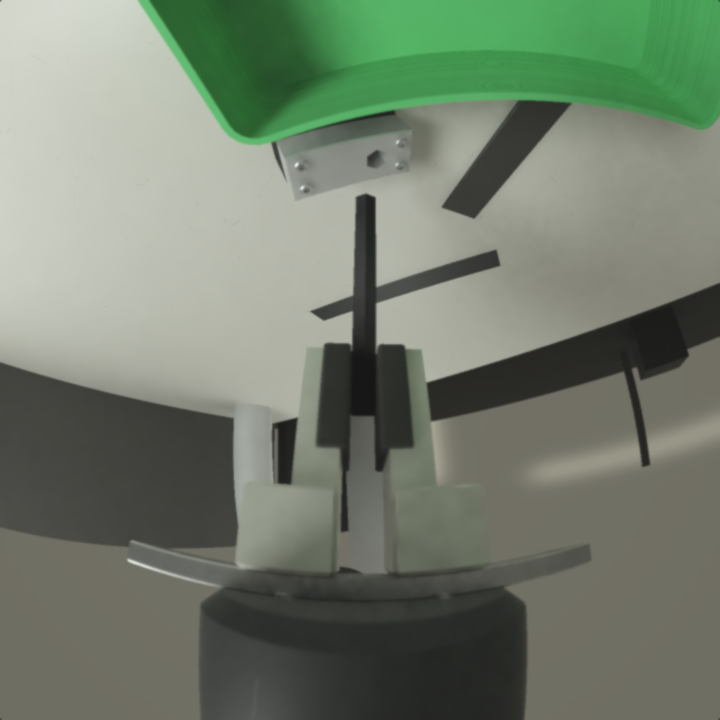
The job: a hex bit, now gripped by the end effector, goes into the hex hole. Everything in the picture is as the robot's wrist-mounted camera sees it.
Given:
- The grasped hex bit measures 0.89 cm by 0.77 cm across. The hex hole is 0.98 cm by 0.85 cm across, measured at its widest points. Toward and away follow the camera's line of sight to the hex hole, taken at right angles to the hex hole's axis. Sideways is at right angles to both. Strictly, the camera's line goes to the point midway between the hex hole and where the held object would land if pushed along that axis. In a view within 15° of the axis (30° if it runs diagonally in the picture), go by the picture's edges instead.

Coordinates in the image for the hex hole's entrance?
x=376, y=159
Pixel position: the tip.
x=365, y=199
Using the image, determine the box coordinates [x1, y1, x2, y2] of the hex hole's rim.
[366, 150, 386, 168]
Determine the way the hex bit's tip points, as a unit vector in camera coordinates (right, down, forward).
[0.02, -0.98, 0.19]
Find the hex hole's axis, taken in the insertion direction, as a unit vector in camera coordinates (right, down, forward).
[-0.36, -0.86, 0.35]
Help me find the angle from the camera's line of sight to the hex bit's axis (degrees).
49.8 deg
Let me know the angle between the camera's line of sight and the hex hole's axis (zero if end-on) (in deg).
38.9 deg
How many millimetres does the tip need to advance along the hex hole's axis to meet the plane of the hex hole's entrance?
14 mm
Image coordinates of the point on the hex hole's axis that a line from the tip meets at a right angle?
x=391, y=177
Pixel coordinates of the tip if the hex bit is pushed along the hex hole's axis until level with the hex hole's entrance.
x=353, y=180
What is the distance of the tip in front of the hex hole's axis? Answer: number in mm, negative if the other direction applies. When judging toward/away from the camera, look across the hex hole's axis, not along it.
-2
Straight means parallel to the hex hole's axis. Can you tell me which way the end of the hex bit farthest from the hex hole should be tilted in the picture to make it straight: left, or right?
Right
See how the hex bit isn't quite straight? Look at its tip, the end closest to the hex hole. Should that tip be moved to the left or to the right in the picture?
Left
